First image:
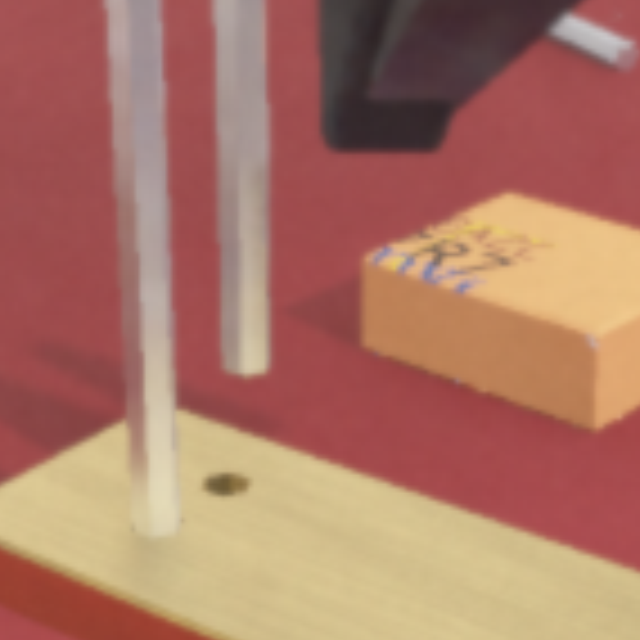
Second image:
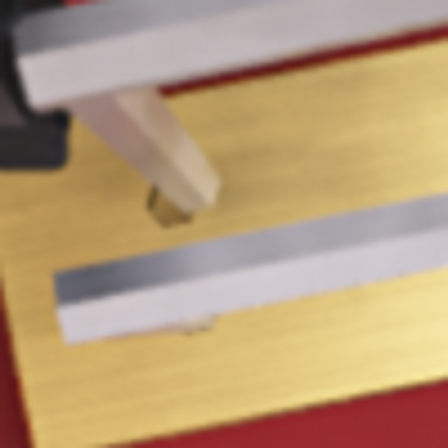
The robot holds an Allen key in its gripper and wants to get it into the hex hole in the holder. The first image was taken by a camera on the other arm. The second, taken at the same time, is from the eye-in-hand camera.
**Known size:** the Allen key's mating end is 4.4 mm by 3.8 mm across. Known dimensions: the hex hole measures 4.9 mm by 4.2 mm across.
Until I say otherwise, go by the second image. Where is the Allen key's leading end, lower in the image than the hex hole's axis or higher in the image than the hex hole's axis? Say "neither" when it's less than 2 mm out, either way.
neither
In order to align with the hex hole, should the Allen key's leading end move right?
no
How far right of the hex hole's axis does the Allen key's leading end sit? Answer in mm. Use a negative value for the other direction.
+2.7
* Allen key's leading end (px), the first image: [246, 367]
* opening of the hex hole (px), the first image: [225, 484]
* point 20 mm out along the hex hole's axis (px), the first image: [219, 279]
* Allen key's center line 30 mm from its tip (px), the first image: [240, 34]
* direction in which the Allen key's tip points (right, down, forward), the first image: [0.04, 0.92, 0.40]
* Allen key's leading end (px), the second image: [194, 186]
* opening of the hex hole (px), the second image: [172, 201]
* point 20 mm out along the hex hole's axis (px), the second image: [151, 186]
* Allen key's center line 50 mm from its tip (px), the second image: [129, 115]
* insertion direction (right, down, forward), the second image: [-0.01, 0.00, 1.00]
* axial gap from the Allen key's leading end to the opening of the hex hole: 12.5 mm
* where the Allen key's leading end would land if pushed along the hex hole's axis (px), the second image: [204, 196]
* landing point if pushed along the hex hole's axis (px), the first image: [249, 493]
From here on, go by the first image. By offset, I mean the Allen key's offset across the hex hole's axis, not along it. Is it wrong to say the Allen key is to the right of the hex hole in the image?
No
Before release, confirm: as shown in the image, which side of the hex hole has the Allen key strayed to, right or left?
Right
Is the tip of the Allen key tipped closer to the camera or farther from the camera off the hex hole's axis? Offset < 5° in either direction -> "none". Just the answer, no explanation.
none
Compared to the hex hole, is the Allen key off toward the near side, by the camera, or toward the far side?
Toward the near side, 1.9 mm.
